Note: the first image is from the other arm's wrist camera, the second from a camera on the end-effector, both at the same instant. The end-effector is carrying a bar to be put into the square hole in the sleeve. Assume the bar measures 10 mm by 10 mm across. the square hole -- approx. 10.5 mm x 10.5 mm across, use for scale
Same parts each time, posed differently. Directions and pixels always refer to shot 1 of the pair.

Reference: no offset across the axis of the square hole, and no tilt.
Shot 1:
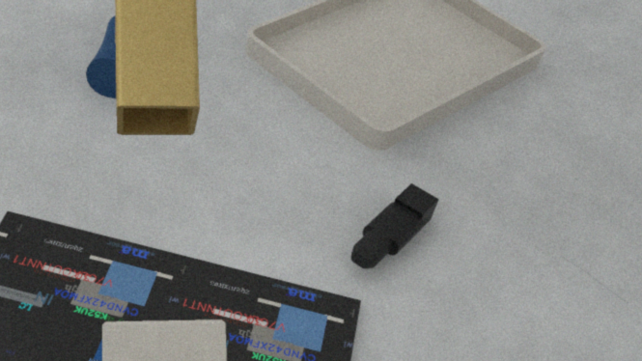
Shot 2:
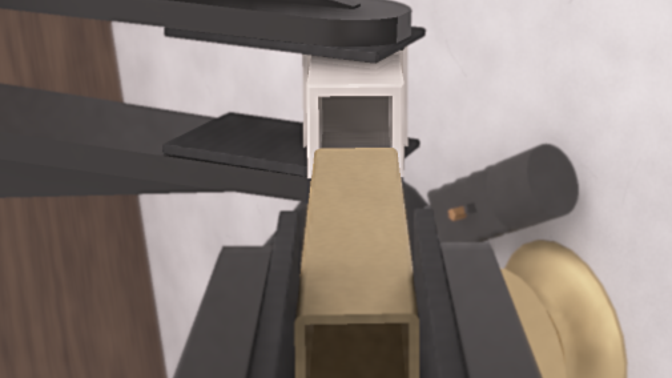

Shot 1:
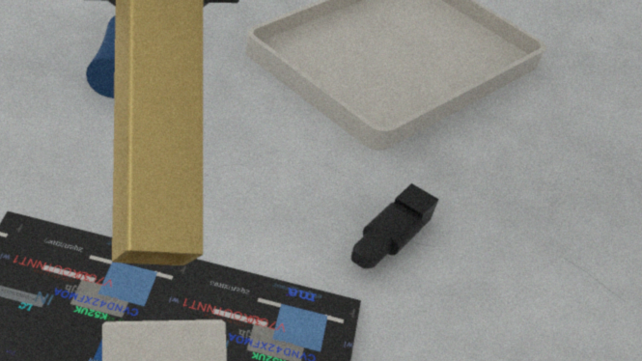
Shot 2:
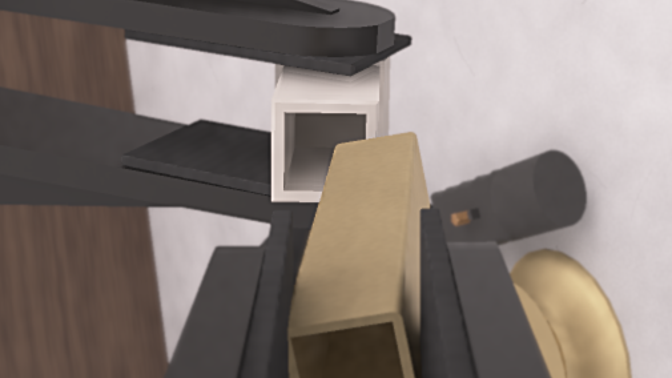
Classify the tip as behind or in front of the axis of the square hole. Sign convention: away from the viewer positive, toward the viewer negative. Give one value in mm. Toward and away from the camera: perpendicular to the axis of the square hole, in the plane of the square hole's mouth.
7

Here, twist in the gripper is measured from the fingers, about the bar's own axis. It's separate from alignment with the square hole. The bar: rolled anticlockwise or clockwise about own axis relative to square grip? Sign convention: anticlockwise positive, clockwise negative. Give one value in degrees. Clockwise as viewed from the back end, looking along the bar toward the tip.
10.8

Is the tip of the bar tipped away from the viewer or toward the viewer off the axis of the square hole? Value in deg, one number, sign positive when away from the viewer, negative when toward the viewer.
2.8

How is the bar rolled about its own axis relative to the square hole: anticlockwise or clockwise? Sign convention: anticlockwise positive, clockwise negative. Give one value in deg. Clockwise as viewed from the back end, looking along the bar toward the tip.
12.0

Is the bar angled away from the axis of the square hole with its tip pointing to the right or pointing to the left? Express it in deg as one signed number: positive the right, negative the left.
-1.6

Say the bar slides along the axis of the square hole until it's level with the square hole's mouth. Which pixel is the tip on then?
[158, 336]
